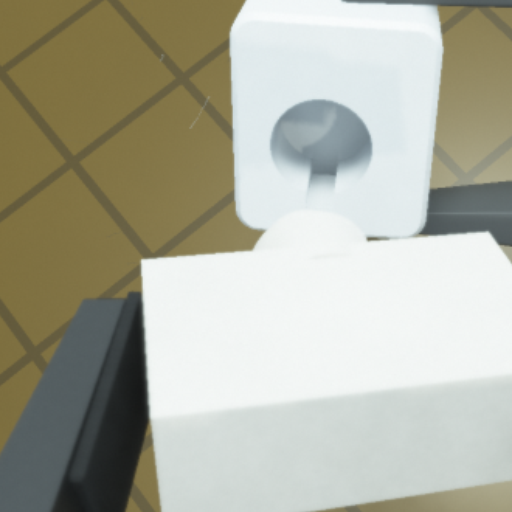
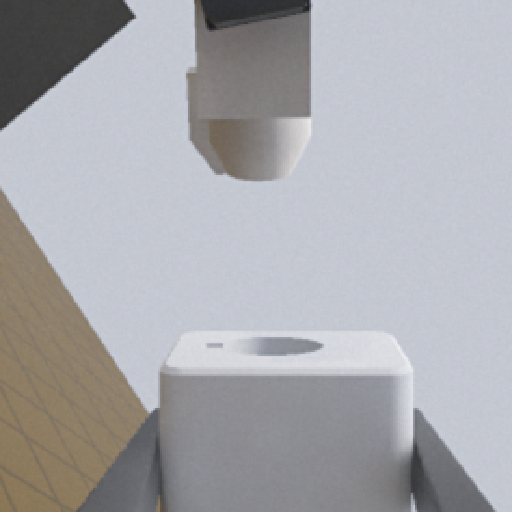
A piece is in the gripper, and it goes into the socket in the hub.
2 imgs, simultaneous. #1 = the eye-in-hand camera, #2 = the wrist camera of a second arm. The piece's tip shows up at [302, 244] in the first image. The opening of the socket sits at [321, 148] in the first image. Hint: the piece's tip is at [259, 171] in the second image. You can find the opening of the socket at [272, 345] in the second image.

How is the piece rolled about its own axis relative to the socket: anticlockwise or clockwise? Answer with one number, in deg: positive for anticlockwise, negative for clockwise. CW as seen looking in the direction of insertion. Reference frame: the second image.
0.3
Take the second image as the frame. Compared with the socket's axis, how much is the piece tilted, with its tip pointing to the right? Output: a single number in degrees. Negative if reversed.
0.7
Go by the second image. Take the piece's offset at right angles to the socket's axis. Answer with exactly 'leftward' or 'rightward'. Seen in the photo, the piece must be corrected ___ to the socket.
rightward
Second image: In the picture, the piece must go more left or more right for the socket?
More right
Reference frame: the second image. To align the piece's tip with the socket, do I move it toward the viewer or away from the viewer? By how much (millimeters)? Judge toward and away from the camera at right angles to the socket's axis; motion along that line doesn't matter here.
0.4 mm toward
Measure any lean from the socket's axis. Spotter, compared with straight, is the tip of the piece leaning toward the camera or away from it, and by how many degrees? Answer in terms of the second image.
Away from the camera, 15.6°
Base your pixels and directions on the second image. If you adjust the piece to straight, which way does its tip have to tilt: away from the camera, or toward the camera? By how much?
Toward the camera, 15.6 degrees
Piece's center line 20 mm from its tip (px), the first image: [332, 326]
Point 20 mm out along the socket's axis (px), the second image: [272, 224]
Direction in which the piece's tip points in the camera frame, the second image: [0.01, 0.94, 0.34]
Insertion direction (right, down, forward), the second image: [0.00, 1.00, 0.08]
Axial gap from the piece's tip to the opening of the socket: 28.5 mm
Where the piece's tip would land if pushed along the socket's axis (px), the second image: [259, 345]
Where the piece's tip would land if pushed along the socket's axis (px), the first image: [318, 159]
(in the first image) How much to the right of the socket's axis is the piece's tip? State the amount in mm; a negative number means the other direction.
-0.1
